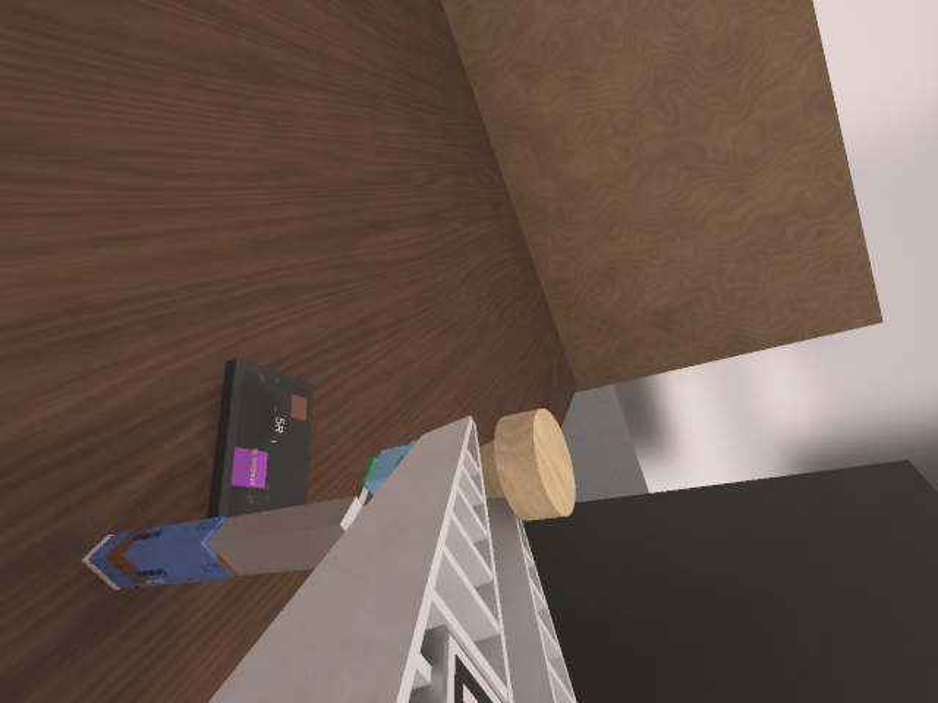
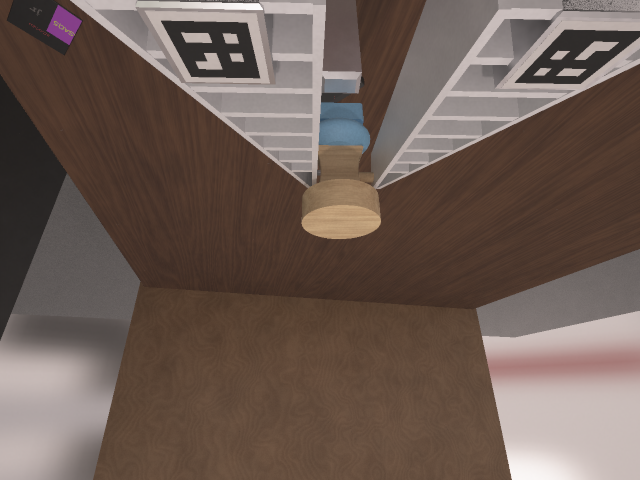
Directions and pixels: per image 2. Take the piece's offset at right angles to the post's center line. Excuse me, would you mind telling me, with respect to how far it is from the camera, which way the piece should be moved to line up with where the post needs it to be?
Nearer the camera

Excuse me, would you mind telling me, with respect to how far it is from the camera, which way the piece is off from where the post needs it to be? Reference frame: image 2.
Too far from the camera

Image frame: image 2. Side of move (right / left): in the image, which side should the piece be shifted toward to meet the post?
Right

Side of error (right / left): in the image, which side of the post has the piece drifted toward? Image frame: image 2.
Left

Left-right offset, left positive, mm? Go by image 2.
1.8 mm
